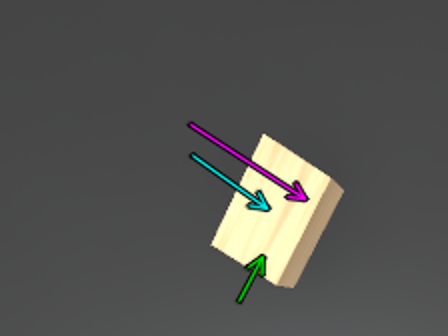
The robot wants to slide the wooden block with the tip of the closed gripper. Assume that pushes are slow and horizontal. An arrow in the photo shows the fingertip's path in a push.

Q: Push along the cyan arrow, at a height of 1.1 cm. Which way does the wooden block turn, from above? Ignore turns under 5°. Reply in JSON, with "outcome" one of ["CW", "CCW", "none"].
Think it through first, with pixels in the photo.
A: The push goes from (192, 155) to (267, 208).
In the photo, it goes mostly right.
The center of mass is at (279, 216).
The push's line passes through the center of mass.
Pushing right, through the center of mass, slides it with almost no turn.
Answer: {"outcome": "none"}
